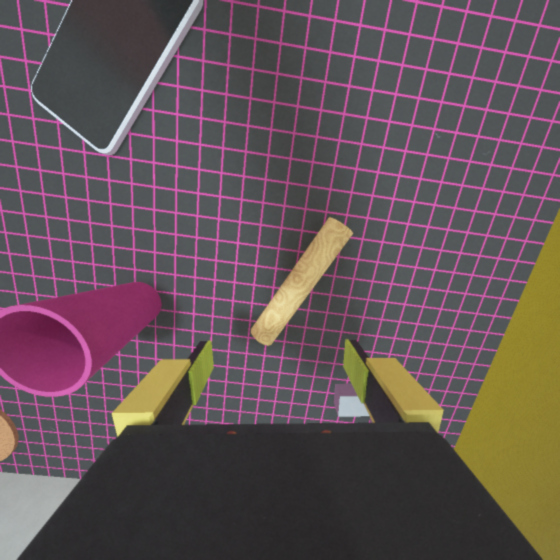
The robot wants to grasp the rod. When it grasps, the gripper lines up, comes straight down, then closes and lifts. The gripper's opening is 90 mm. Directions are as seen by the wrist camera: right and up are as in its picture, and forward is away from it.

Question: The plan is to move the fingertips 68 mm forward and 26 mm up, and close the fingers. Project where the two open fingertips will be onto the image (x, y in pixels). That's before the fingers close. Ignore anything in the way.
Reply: (234, 304) and (322, 303)

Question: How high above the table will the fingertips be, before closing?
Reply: 6 mm

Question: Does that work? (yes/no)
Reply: yes

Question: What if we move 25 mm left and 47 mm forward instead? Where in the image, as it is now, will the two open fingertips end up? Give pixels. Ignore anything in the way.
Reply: (203, 334) and (301, 334)

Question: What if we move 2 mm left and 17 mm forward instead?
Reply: (217, 345) and (334, 344)
